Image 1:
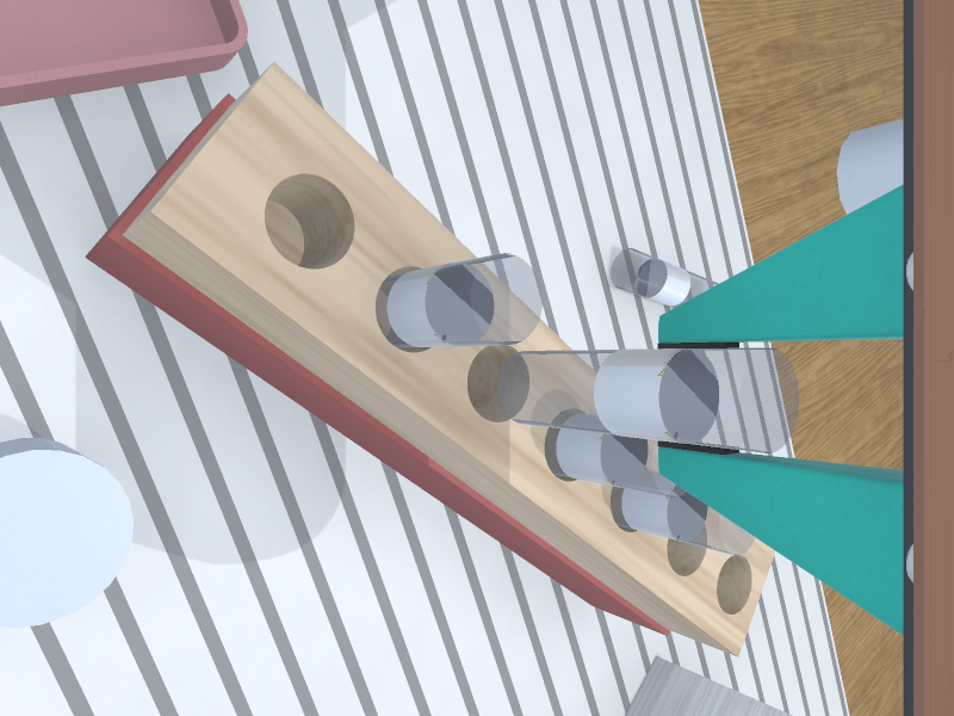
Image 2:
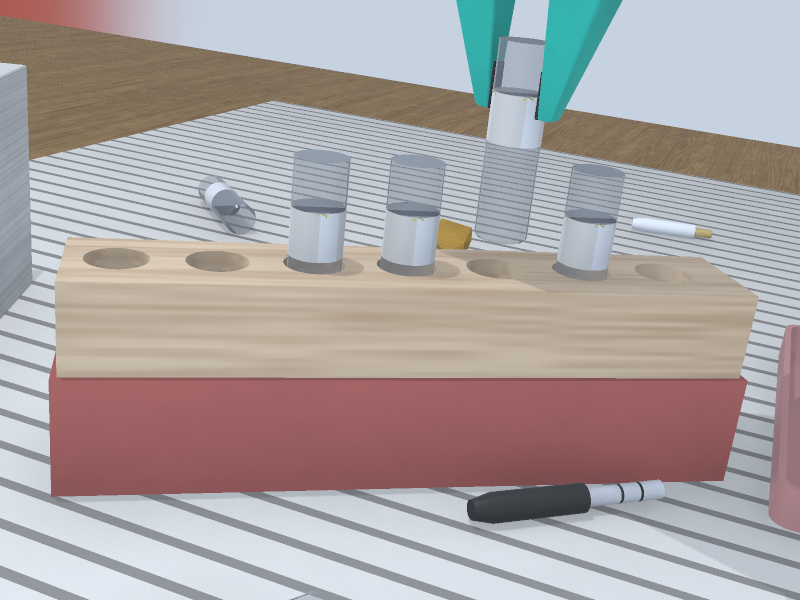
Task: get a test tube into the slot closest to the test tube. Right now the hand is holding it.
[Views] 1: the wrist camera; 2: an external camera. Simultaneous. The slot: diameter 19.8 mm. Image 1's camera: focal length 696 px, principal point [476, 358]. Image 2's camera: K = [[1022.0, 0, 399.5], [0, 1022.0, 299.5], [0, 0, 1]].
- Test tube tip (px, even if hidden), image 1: [524, 387]
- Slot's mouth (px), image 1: [499, 382]
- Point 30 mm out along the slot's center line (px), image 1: [584, 386]
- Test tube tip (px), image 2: [500, 236]
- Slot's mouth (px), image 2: [495, 268]
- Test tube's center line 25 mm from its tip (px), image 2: [510, 162]
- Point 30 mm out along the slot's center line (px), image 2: [508, 180]
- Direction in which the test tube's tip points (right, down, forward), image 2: [-0.10, 0.93, 0.35]
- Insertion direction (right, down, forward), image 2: [-0.10, 0.93, 0.35]
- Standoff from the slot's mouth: 10.6 mm
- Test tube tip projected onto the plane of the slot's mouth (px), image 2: [495, 267]
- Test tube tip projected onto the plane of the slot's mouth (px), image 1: [496, 385]
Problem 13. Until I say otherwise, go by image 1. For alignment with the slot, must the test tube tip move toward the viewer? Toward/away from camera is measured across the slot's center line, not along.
No
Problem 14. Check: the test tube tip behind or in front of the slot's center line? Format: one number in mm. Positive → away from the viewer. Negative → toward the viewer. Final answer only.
-0.8
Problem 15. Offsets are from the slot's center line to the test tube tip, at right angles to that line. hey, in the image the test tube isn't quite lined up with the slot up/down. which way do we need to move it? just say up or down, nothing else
up
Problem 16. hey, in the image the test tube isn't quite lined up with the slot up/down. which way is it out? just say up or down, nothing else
down
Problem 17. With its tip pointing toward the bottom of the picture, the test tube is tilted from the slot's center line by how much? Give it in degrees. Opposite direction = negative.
0
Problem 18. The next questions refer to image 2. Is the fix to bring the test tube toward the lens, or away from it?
Toward the lens, 1.1 mm.
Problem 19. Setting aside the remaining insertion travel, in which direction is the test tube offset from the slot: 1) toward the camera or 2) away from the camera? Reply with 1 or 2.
2
